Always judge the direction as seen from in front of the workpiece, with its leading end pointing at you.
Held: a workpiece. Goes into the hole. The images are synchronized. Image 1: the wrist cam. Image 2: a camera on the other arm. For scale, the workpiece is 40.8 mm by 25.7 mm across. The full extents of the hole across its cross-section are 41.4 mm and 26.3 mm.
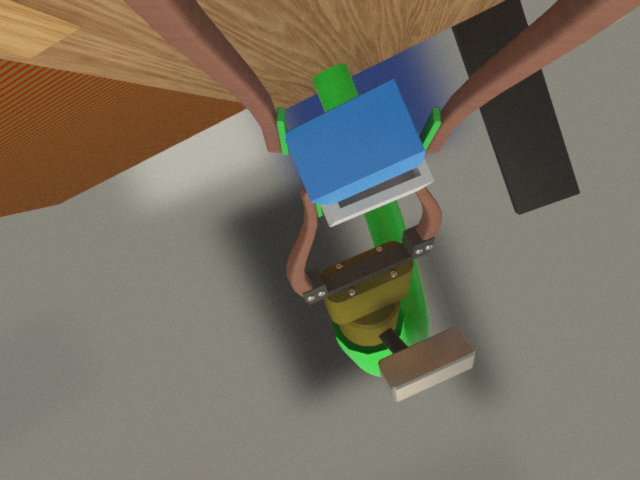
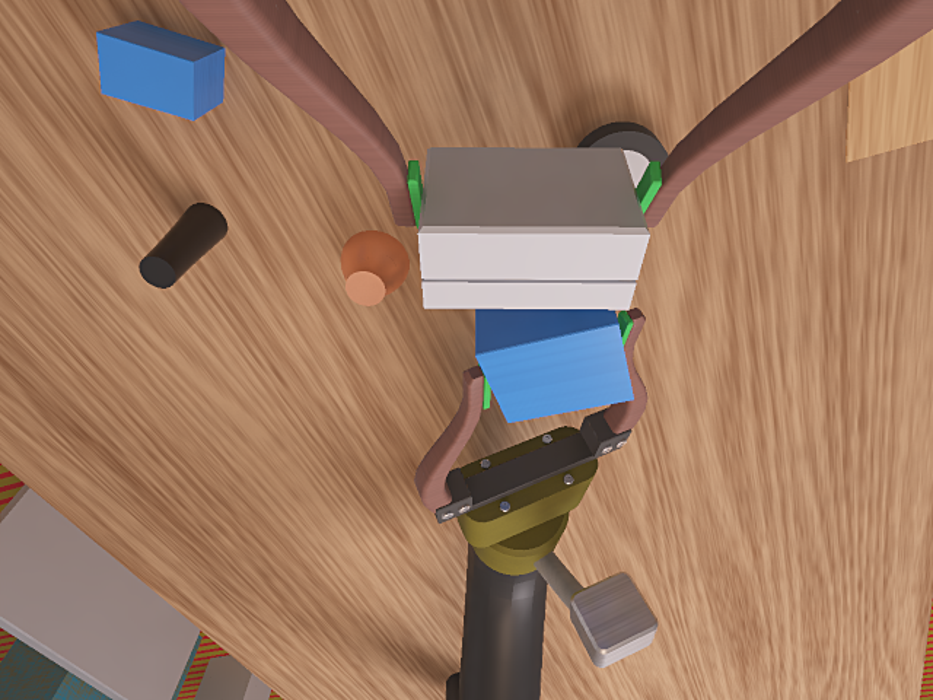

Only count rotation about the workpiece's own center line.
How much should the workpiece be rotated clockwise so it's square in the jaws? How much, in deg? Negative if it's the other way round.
-23
